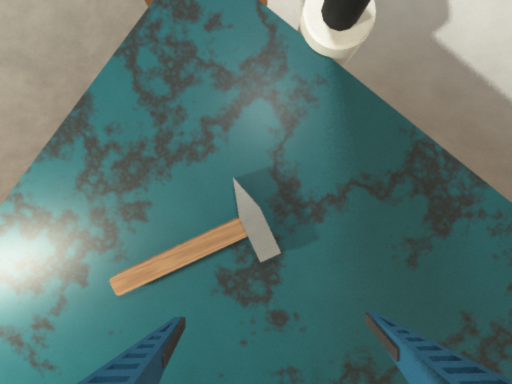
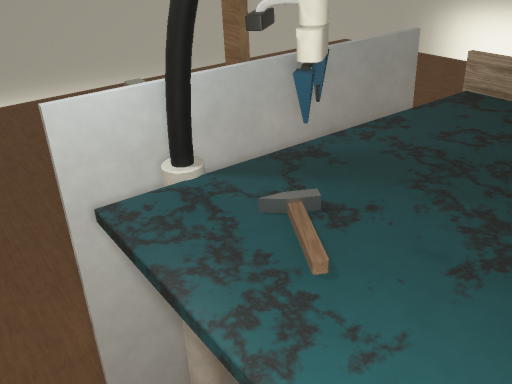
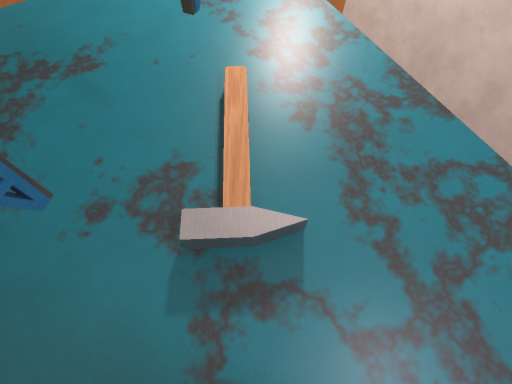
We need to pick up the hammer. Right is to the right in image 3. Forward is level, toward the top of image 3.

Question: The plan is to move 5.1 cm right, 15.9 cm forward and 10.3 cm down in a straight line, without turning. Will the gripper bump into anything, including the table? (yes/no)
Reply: no
